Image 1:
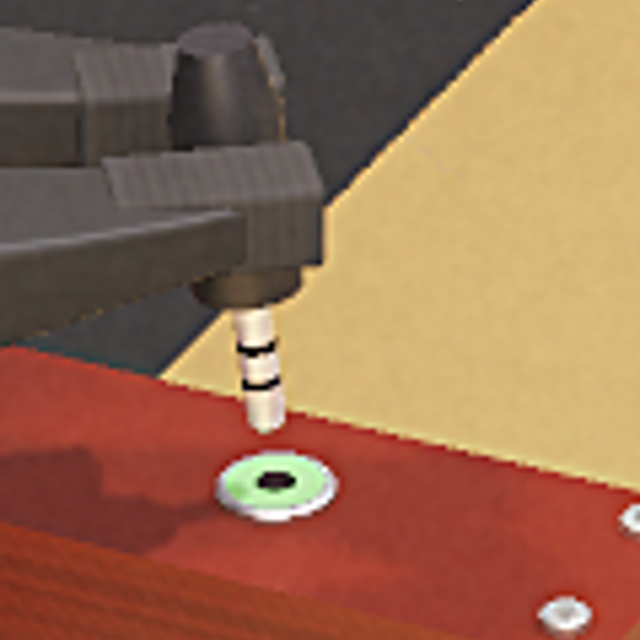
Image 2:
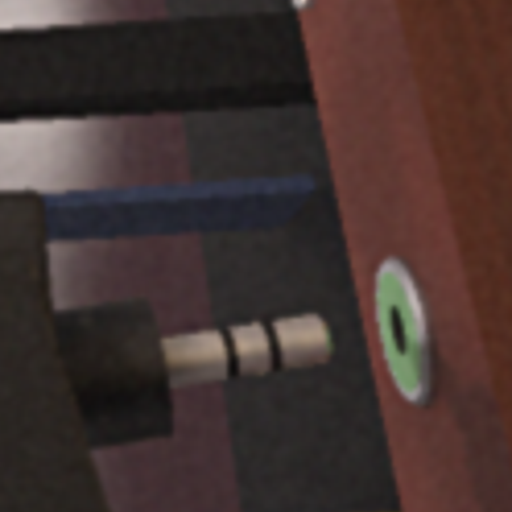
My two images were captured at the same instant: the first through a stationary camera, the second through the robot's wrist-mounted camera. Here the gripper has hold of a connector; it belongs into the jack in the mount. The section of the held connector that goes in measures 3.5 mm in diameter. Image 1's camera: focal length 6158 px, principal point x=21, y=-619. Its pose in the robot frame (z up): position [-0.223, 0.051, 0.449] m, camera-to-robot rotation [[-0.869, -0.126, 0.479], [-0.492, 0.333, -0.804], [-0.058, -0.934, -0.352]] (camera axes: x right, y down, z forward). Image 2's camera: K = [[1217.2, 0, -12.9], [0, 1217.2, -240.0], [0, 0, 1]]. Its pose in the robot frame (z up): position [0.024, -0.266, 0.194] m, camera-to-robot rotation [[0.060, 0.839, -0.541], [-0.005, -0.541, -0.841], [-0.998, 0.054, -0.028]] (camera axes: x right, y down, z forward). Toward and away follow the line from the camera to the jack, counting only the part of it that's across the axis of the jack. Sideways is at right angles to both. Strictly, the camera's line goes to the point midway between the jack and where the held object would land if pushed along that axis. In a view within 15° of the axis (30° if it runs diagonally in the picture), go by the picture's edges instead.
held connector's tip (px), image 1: x=267, y=423
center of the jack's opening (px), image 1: x=275, y=481
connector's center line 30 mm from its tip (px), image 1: x=226, y=121
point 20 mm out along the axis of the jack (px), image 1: x=265, y=284
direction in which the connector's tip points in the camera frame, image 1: [0.14, 0.94, 0.32]
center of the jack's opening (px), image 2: x=398, y=330
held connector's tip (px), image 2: x=326, y=337
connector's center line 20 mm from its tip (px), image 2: x=83, y=376
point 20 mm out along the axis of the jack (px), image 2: x=154, y=346
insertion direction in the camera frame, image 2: [1.00, -0.05, 0.03]
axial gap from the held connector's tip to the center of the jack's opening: 6.1 mm
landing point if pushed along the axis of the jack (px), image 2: x=400, y=332
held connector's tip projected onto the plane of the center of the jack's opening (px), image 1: x=270, y=483

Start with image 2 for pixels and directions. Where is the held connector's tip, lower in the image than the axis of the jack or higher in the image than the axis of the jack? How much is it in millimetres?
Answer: lower, 0.2 mm

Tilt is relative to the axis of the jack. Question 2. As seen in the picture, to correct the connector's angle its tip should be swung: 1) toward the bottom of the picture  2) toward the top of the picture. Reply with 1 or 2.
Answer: 1

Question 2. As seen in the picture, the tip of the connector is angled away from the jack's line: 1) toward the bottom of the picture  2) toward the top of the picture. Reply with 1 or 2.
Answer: 2

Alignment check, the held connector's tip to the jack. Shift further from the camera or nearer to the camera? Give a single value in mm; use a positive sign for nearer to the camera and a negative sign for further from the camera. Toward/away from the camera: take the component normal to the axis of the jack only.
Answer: -0.5
